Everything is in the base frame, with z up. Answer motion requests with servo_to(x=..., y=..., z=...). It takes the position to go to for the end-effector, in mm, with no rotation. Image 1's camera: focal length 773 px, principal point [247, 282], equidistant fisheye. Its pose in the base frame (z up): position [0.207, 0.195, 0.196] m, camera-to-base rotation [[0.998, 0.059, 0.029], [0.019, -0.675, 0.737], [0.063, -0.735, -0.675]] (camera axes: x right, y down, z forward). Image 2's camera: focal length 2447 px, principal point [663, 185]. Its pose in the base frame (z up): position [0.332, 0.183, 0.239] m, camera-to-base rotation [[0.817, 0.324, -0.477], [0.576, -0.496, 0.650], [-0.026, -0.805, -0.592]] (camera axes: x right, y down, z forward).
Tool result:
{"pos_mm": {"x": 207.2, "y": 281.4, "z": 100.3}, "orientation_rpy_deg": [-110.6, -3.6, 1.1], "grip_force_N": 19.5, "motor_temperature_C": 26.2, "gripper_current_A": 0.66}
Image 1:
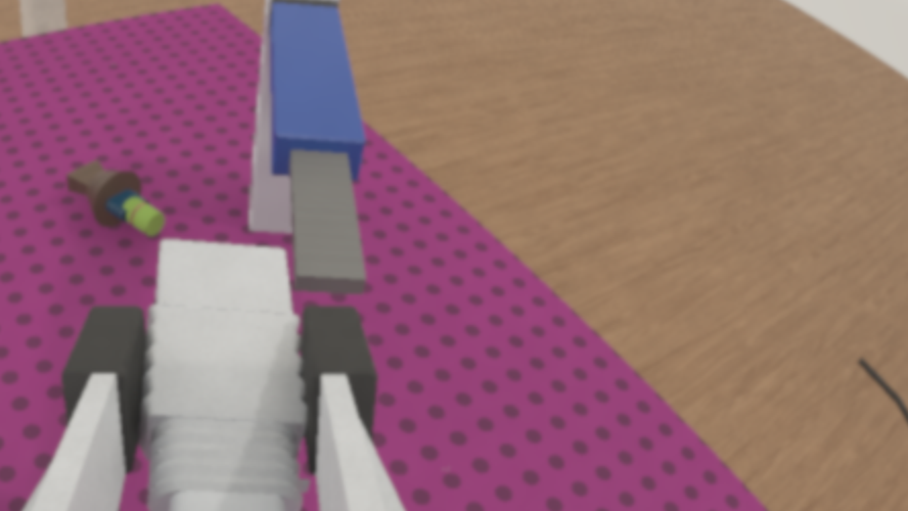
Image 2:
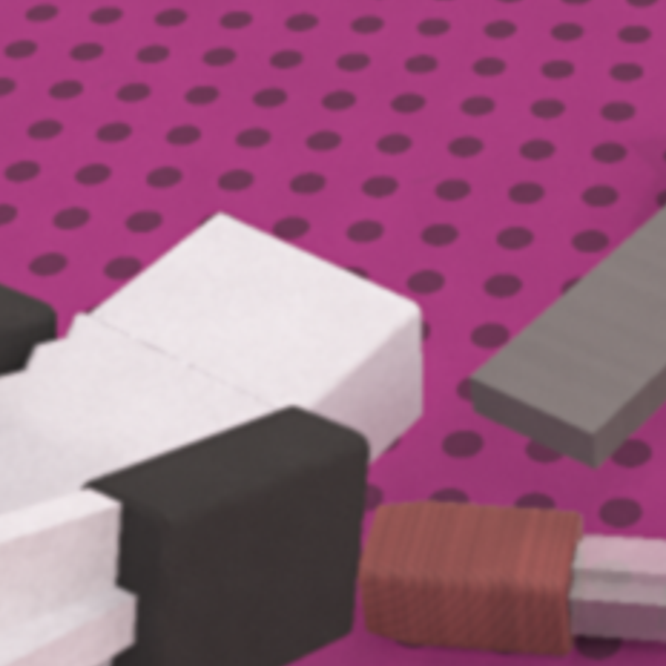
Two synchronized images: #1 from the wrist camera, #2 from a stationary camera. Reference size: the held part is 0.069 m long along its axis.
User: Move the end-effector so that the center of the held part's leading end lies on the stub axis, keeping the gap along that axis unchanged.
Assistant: servo_to(x=228.9, y=281.4, z=95.9)
